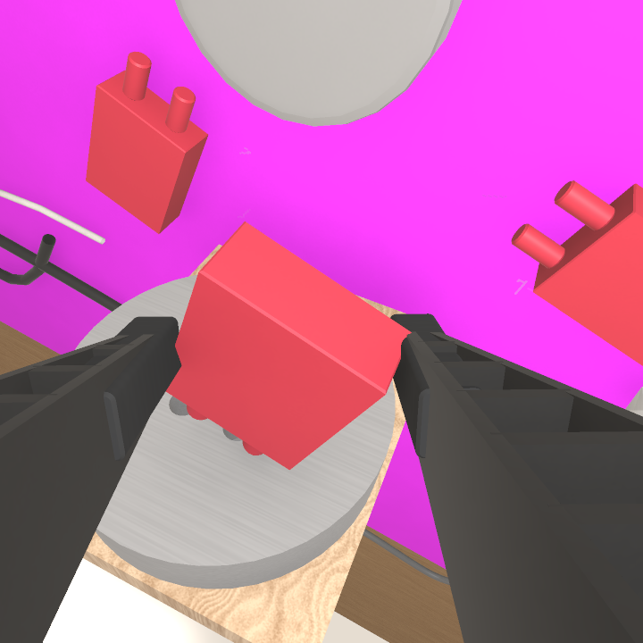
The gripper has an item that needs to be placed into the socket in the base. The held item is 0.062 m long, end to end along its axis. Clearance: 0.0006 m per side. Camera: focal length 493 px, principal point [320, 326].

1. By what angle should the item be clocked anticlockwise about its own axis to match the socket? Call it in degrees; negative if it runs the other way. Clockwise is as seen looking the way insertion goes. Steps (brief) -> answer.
Across its tip, its midline runs from [188, 400] to [266, 449]
Matched to the socket, that would run from [188, 400] to [266, 449]
So it's rolled about 0°
Final answer: 0
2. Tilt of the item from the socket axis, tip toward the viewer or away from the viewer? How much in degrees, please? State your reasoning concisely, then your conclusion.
Tip at [227, 425]
50 mm back along its center line: [289, 336]
If it were straight, that would be at [210, 294]
The difference has a component of 42.8 px toward the viewer
At about 4.02 px/mm, that's 42.8 / 4.02 = 10.6 mm
Its back end leans asin(10.6 / 50) = 12° that way, so its tip points away from the viewer
Final answer: Away, 12 deg
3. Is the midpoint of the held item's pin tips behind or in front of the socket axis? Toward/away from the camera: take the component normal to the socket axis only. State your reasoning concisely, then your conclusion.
Tip at [227, 425], socket at [211, 414]
Gap along the axis ≈ 4.1 mm
Pushed straight in, it lands at [228, 432]
Its miss has a component of 21.0 px toward the viewer
Scale that way ≈ 3.19 px/mm
Offset = 21.0 / 3.19 = 6.6 mm
Final answer: In front
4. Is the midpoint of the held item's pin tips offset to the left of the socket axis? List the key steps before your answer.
Tip at [227, 425], socket at [211, 414]
Gap along the axis ≈ 4.1 mm
Pushed straight in, it lands at [228, 432]
Its miss has a component of 14.7 px to the right
Scale that way ≈ 3.73 px/mm
Offset = 14.7 / 3.73 = 3.9 mm
Final answer: No
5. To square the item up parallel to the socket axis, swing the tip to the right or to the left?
Right
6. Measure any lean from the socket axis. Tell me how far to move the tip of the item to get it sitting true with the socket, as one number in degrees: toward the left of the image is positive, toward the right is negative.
-15°
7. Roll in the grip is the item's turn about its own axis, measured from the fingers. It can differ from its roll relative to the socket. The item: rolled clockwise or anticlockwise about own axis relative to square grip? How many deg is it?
Clockwise, 26 deg
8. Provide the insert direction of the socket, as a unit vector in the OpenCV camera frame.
[-0.08, 0.65, 0.76]
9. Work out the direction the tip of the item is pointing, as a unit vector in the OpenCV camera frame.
[-0.38, 0.49, 0.79]
